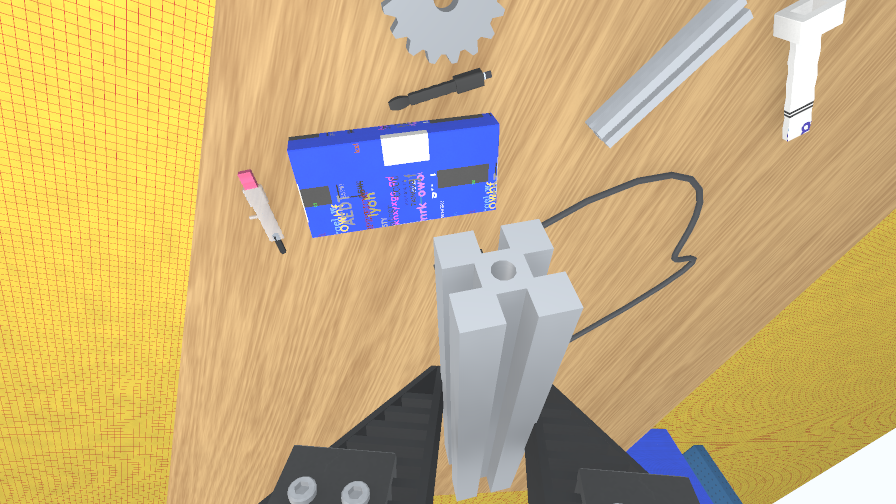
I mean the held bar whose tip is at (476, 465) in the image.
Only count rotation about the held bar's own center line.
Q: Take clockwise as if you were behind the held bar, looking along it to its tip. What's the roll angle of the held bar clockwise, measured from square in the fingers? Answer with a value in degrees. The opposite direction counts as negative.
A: -17.5
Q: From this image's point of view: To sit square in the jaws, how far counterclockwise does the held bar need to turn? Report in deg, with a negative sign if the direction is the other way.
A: -17.5
